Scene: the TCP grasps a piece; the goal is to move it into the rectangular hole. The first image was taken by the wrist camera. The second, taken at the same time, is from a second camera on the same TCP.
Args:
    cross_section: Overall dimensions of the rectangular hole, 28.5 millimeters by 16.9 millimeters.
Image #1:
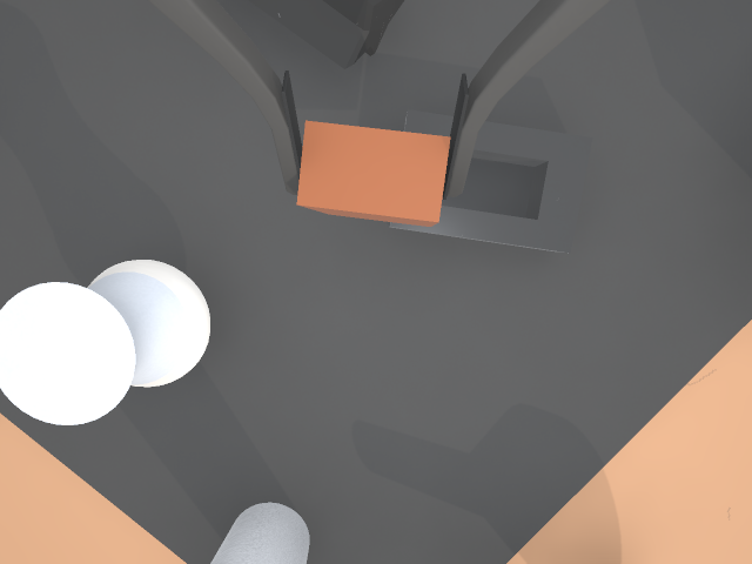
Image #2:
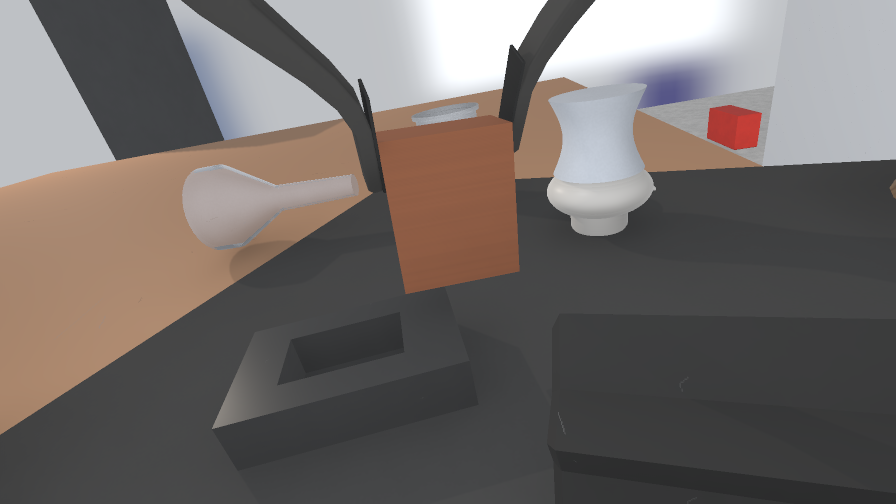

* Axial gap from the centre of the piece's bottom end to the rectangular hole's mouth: 9.1 mm
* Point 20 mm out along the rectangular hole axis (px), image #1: (515, 173)
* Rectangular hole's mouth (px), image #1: (494, 183)
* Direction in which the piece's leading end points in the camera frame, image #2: [0.12, 0.90, 0.42]
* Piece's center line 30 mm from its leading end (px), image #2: (441, 148)
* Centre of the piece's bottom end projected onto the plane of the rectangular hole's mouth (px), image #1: (382, 193)
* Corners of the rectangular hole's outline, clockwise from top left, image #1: (449, 145), (548, 160), (537, 219), (440, 205)
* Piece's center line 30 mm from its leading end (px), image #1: (374, 174)
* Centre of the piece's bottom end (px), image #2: (456, 267)
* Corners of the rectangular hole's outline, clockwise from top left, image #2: (290, 339), (399, 311), (404, 352), (276, 385)

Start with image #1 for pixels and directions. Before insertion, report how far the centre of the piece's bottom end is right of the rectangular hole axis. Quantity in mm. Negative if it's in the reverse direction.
-31.9
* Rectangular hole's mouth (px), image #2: (343, 345)
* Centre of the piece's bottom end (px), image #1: (383, 190)

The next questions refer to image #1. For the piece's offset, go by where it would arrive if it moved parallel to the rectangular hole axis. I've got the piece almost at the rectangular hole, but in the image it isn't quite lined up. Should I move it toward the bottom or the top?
top

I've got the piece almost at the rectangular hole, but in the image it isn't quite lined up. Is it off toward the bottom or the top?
bottom

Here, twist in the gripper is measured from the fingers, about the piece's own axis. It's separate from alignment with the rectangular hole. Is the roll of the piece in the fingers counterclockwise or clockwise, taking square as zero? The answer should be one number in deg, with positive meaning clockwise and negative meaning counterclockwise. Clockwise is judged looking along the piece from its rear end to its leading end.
+7
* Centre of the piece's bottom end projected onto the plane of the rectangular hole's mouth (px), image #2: (462, 297)

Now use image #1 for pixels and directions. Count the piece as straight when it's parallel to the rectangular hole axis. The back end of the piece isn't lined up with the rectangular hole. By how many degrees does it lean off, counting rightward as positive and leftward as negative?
-4°
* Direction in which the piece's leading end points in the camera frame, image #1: [0.07, -0.10, 0.99]
